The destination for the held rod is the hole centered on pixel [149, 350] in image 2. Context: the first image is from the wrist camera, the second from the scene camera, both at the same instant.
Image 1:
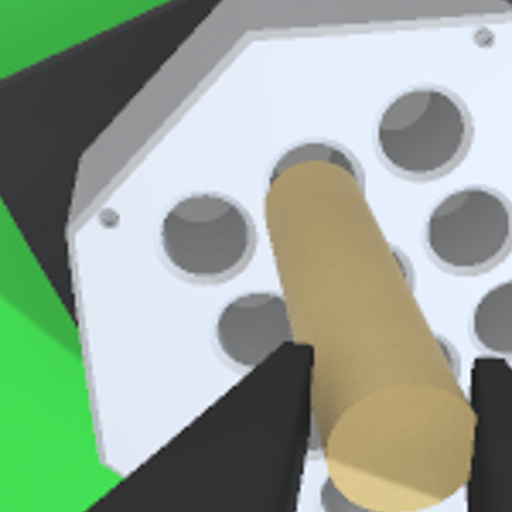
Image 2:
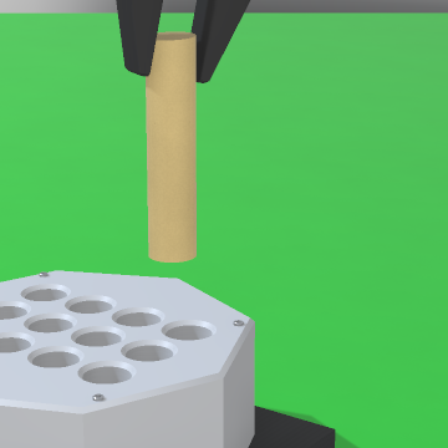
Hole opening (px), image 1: (314, 187)
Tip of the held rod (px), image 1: (314, 208)
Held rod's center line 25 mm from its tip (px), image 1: (333, 262)
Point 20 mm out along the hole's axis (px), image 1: (327, 220)
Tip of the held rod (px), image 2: (172, 254)
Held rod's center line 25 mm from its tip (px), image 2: (171, 191)
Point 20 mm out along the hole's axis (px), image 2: (148, 303)
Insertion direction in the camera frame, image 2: [0.06, 0.93, 0.37]
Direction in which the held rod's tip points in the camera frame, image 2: [0.05, 0.93, 0.37]
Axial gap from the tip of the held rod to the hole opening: 42.3 mm
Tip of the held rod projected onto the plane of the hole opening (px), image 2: (174, 357)
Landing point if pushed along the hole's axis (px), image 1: (288, 139)
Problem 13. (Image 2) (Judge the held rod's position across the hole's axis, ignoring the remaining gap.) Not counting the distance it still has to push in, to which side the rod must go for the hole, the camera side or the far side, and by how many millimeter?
To the far side, 7.4 mm.
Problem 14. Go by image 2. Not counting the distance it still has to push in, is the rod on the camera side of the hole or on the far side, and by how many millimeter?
On the camera side, 7.4 mm.
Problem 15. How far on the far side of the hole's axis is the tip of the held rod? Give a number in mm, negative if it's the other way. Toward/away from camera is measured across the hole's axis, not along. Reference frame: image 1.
-12.2
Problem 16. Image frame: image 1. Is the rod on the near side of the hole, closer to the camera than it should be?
Yes
